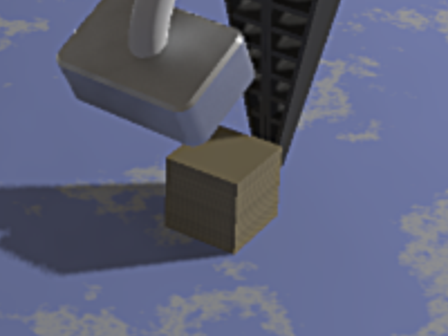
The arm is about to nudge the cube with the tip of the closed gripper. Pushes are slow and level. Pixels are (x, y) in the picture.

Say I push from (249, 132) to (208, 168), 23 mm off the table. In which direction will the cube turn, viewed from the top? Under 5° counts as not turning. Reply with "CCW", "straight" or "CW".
CCW
